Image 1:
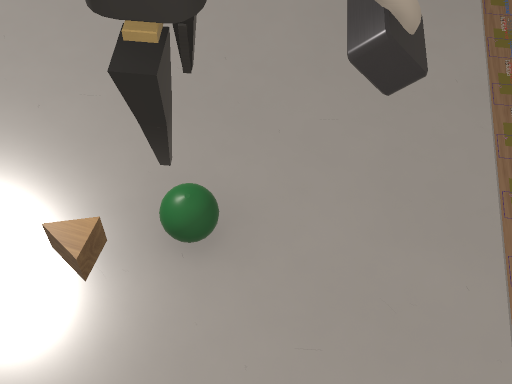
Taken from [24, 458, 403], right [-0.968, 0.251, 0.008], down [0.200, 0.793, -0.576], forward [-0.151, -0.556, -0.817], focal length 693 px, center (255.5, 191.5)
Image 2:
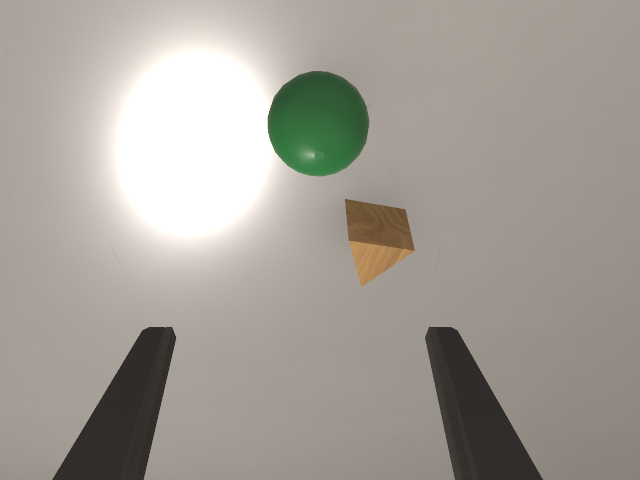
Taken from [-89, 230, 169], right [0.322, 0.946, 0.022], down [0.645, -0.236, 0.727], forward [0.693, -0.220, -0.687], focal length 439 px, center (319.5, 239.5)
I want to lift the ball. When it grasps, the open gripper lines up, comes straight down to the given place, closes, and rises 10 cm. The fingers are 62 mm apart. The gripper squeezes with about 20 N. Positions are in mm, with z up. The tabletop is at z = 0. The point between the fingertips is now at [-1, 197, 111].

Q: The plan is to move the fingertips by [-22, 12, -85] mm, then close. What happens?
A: The fingers miss it, and close on air.
